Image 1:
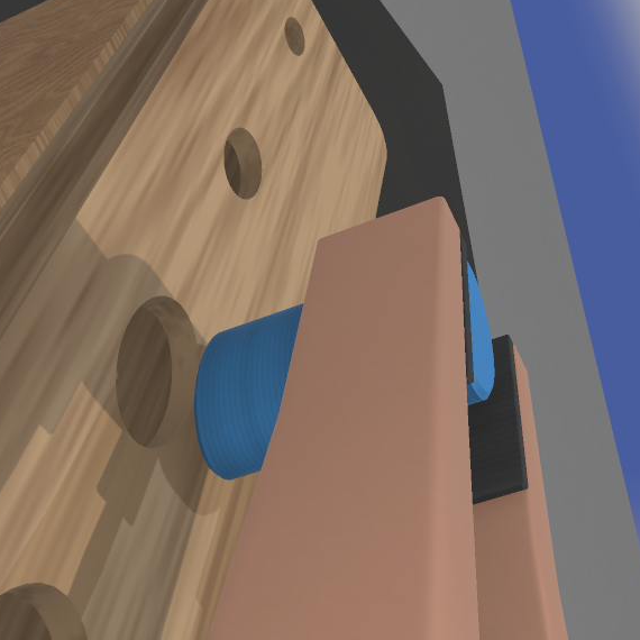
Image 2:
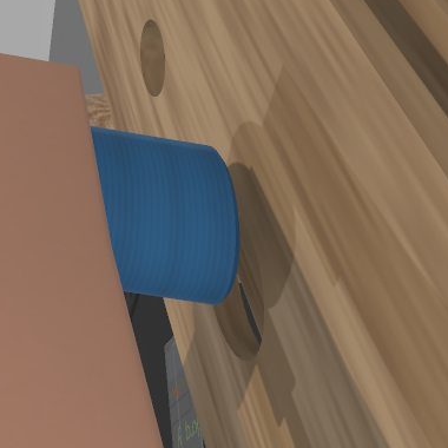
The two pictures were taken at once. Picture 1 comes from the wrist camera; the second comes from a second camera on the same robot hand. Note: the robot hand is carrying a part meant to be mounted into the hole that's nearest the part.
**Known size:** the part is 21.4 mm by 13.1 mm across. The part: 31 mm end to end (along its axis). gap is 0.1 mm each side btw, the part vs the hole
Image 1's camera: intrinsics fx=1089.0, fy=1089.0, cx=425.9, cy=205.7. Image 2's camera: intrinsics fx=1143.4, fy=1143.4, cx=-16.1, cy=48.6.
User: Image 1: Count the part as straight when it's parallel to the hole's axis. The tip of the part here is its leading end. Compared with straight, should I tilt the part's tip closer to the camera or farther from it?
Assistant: Farther from the camera.
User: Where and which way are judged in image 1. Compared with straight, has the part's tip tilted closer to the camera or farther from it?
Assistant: Closer to the camera.
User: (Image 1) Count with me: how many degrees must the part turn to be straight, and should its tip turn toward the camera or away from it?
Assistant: 5 degrees, away from the camera.
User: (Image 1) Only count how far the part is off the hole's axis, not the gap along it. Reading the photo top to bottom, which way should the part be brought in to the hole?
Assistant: Toward the top
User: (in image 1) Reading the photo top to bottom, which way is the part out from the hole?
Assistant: Toward the bottom
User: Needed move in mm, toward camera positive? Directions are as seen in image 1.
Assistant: 4.2 mm
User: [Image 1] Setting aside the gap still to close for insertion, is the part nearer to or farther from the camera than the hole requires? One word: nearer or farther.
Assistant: farther
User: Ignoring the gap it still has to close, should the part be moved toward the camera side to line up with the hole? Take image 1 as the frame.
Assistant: Yes
